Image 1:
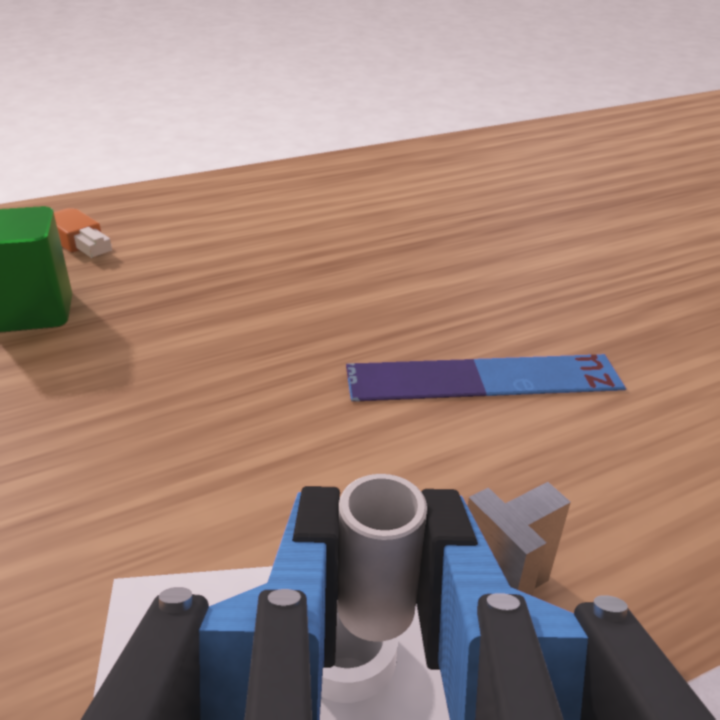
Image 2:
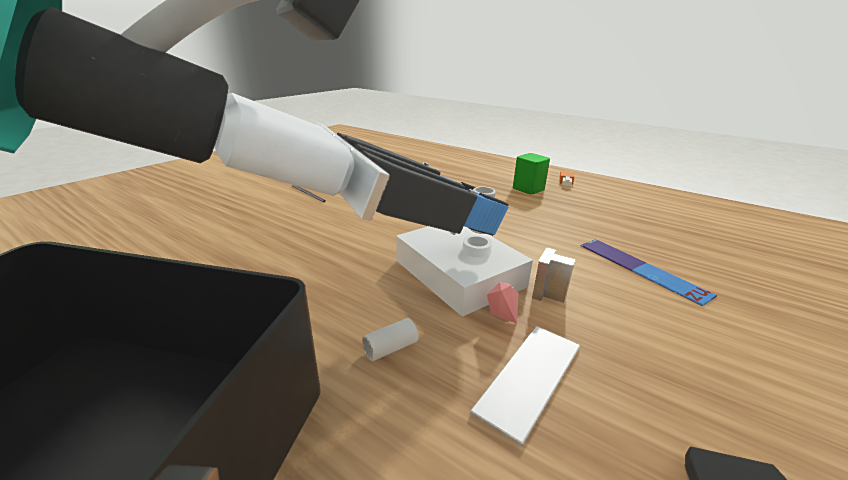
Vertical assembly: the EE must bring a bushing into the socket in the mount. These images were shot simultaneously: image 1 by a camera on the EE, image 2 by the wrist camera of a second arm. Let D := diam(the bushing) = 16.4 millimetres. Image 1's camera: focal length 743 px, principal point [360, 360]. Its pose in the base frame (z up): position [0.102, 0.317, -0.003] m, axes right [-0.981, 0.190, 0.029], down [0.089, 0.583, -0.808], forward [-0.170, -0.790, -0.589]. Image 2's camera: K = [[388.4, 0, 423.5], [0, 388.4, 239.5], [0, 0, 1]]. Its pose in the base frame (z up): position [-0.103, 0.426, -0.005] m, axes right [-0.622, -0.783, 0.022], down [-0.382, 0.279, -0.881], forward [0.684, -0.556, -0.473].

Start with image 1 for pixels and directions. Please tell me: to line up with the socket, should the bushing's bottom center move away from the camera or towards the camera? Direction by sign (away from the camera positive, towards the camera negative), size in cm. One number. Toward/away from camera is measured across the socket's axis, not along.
0.26
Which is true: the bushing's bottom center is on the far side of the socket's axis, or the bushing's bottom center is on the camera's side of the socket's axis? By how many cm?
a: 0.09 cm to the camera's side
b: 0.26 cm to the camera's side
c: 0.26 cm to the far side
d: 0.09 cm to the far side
b
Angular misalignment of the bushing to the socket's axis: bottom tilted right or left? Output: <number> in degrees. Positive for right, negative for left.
0
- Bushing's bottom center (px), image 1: [376, 606]
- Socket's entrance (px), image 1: [347, 634]
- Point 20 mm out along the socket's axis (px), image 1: [349, 577]
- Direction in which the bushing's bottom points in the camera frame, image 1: [-0.03, 0.81, 0.59]
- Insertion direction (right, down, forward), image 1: [-0.03, 0.81, 0.59]
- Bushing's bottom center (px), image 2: [480, 229]
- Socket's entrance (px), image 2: [477, 241]
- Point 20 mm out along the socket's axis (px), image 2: [479, 218]
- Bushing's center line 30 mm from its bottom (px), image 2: [484, 192]
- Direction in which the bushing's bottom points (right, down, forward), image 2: [-0.02, 0.88, 0.47]
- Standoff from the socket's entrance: 1.42 cm
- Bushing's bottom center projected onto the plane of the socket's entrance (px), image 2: [478, 245]
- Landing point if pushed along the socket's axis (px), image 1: [373, 646]
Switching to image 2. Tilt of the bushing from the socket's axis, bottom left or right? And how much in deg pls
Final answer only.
0 degrees
